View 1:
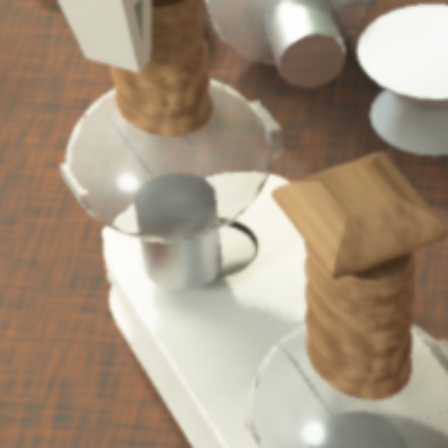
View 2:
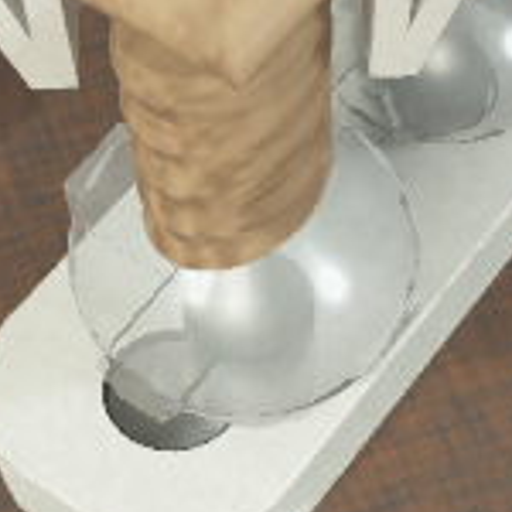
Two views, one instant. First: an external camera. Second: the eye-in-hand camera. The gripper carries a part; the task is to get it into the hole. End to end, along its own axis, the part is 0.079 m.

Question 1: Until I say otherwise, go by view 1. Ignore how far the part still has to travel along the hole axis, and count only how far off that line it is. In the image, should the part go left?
No
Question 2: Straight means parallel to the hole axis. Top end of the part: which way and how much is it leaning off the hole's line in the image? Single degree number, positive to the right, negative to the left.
-2°
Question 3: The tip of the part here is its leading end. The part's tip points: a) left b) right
b
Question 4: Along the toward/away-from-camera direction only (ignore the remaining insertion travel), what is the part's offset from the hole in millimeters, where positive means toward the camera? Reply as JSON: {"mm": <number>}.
{"mm": 9.0}
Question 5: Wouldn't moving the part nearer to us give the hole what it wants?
No
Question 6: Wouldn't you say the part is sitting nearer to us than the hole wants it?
Yes
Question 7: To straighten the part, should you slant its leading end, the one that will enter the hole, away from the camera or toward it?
away
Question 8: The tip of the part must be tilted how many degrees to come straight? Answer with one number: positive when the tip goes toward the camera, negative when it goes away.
-2°
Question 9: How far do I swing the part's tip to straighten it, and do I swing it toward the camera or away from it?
2°, away from the camera
